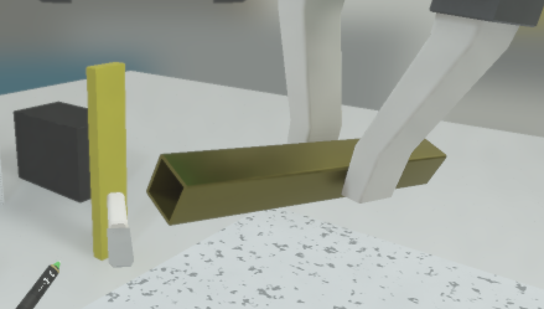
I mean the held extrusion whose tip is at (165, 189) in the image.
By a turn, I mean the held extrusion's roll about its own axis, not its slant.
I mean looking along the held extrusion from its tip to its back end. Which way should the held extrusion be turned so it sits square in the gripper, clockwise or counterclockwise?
Counterclockwise

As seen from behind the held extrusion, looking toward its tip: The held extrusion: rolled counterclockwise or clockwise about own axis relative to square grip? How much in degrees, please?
17 degrees counterclockwise

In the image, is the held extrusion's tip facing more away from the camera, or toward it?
Toward

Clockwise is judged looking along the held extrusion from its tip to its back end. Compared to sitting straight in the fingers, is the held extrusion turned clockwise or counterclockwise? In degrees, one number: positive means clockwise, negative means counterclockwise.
+17

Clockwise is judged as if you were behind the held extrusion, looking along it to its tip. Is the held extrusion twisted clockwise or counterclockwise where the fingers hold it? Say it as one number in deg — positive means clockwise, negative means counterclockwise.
-17
